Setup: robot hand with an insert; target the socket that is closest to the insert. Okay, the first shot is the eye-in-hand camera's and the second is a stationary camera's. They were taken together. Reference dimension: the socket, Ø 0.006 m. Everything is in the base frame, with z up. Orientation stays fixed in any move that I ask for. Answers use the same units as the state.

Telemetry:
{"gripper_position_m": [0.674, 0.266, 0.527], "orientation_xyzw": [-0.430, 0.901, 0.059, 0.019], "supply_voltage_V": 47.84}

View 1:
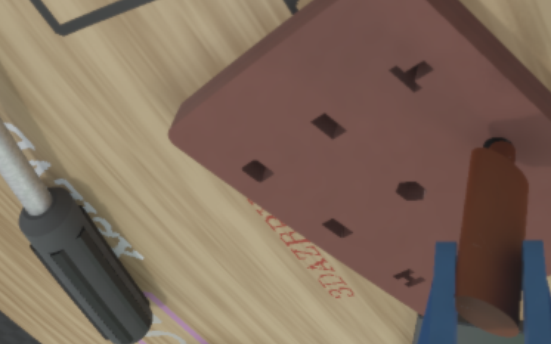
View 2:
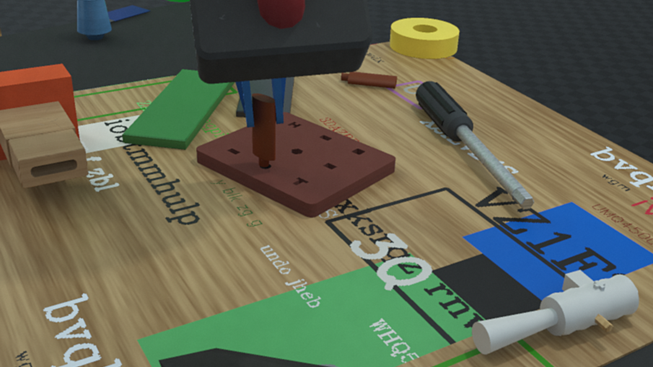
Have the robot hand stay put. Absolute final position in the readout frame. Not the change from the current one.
[0.674, 0.266, 0.527]
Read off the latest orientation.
[-0.430, 0.901, 0.059, 0.019]
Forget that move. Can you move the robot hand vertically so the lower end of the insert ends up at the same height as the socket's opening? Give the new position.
[0.674, 0.266, 0.526]
